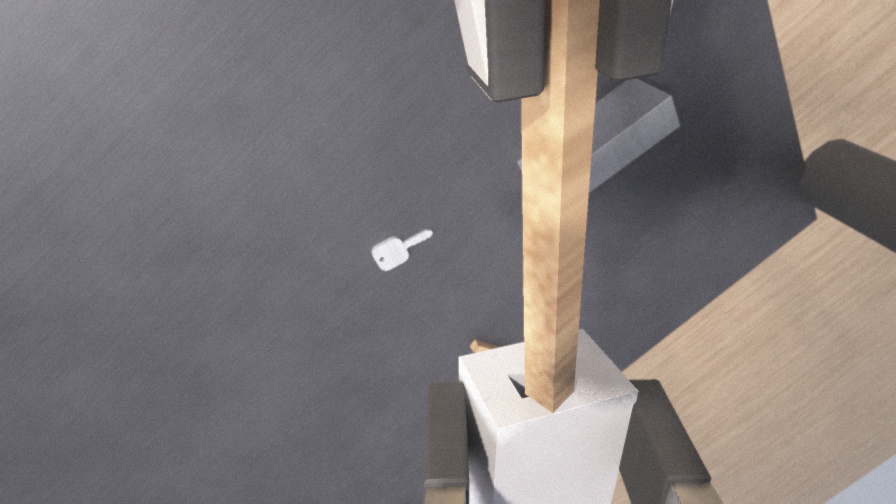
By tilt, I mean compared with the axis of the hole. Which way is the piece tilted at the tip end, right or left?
Right

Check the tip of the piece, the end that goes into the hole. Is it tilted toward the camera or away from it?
Away from it

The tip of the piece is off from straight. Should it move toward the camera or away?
toward

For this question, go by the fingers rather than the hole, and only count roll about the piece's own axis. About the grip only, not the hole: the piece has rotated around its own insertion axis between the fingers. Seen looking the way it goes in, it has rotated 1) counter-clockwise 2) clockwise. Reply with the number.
1

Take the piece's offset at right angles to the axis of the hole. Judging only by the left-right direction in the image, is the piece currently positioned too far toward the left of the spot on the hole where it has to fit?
No

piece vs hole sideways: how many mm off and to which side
4 mm, right

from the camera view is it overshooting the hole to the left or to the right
to the right

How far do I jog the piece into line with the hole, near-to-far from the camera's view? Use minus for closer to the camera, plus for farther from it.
+3 mm

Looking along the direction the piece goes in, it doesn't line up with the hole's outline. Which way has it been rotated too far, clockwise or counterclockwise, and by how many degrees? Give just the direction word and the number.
counterclockwise 25
